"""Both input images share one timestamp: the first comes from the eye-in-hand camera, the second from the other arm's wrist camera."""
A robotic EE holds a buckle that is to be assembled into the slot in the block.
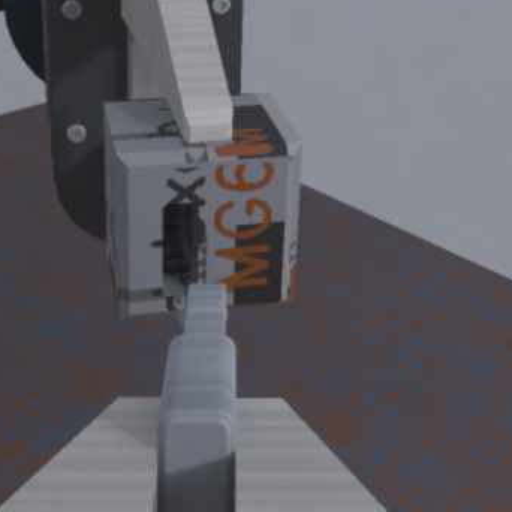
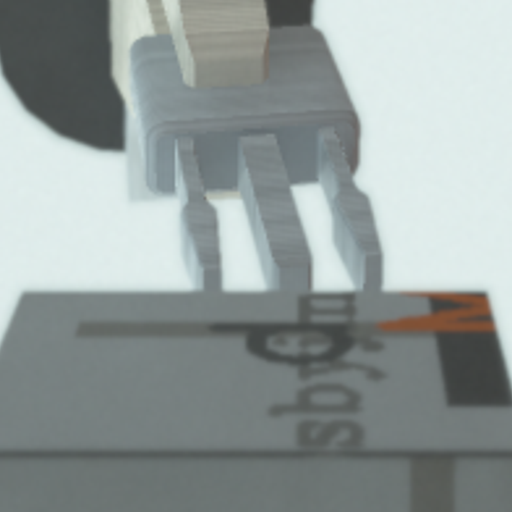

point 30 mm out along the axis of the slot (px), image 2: (291, 266)
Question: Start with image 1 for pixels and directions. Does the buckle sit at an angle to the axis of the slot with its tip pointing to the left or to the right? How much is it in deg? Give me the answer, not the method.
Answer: 9 degrees right
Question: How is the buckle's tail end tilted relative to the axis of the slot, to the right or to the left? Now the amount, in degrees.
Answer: 9 degrees left
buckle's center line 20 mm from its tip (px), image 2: (259, 172)
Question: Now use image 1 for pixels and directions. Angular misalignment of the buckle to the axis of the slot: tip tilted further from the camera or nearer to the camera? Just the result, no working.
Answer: further
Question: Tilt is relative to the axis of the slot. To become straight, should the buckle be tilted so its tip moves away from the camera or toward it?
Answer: It should be tilted so its tip moves toward the camera.
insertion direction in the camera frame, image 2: [0.00, 0.20, -0.98]
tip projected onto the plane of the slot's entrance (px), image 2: (290, 422)
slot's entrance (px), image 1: (180, 250)
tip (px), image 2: (293, 289)
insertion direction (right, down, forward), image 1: [-0.23, -0.35, 0.91]
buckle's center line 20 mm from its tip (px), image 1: (203, 397)
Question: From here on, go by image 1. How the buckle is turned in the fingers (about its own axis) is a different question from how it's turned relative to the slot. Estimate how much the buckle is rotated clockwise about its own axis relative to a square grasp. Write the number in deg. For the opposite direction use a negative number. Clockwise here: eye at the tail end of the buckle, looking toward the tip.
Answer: 0
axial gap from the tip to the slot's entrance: 25.0 mm
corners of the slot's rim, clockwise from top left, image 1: (162, 204), (199, 201), (197, 293), (162, 297)
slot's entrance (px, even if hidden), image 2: (287, 420)
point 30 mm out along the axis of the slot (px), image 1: (212, 351)
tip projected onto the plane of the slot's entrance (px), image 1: (181, 251)
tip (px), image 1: (207, 333)
